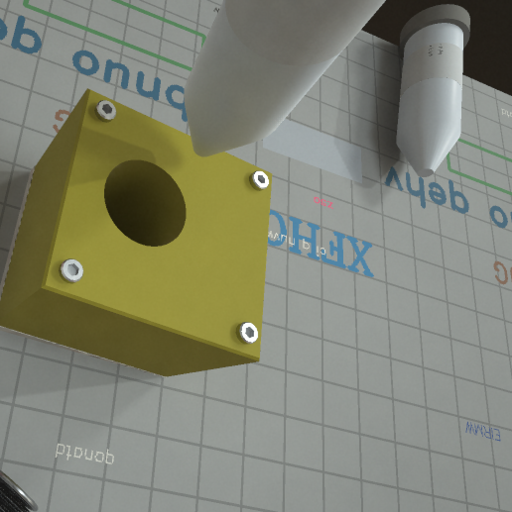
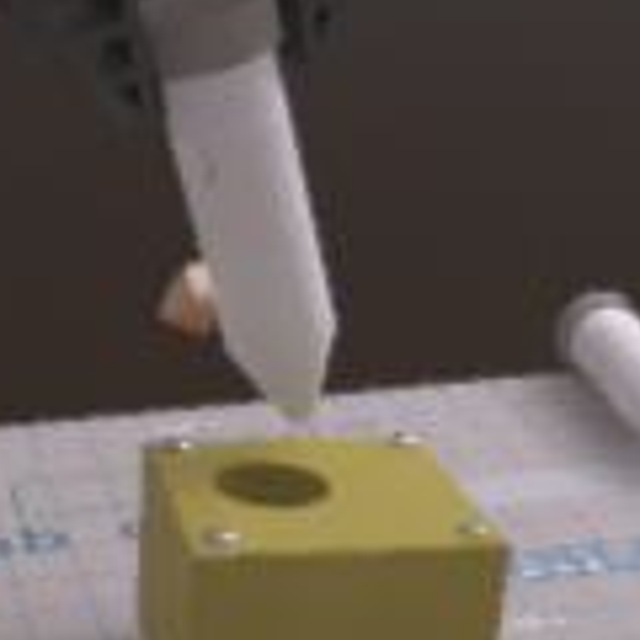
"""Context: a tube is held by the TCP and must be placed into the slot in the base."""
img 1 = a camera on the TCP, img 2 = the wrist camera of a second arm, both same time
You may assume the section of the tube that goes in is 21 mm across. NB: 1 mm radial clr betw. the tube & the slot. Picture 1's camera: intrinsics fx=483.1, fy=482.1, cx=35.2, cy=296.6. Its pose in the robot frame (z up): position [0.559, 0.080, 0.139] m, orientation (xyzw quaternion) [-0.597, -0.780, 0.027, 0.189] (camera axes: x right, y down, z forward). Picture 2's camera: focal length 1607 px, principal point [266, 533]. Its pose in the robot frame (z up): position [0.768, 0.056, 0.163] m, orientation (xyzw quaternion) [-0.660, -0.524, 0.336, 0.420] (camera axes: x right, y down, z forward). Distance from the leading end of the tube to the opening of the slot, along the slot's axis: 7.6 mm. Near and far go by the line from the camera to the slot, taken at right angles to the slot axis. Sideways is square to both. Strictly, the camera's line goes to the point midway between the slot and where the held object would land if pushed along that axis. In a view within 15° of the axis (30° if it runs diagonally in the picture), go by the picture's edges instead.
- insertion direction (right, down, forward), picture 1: [-0.33, 0.25, 0.91]
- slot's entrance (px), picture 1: [146, 202]
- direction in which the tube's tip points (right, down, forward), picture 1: [0.00, 0.23, 0.97]
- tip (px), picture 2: [300, 418]
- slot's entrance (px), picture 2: [272, 484]
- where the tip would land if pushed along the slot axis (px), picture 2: [297, 453]
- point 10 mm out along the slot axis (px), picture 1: [170, 183]
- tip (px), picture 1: [203, 147]
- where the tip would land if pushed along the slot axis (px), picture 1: [184, 162]
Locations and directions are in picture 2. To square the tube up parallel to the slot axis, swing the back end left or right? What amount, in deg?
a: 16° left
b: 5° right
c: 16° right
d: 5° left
c
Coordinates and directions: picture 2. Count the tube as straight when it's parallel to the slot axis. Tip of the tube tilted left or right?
Right
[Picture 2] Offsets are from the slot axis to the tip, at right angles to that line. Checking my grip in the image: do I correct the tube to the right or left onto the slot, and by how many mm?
Left, 4.5 mm
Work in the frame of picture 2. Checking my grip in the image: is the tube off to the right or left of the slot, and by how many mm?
Right, 4.5 mm
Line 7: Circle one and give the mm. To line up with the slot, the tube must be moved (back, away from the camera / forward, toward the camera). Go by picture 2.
Forward, toward the camera, 17.4 mm
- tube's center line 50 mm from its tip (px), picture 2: [243, 184]
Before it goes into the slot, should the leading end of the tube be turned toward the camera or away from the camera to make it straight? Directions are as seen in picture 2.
toward
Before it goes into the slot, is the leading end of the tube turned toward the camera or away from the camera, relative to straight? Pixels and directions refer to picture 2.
away
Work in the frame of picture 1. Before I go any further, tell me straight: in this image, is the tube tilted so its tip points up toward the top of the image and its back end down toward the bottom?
No
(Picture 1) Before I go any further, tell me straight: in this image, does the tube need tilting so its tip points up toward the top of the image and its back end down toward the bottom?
Yes
